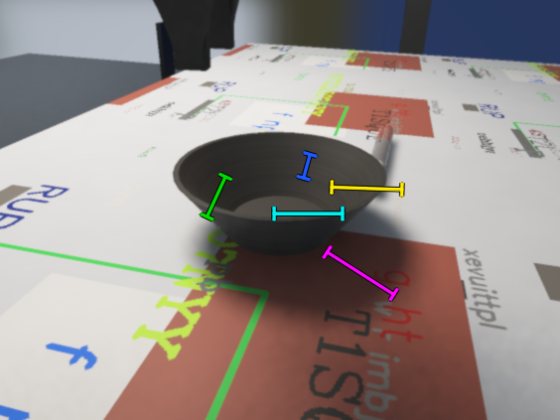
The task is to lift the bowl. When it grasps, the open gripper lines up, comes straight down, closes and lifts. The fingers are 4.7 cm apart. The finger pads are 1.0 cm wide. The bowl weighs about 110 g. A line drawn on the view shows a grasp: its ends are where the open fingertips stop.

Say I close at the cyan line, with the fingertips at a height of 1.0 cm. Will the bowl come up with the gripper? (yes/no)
no
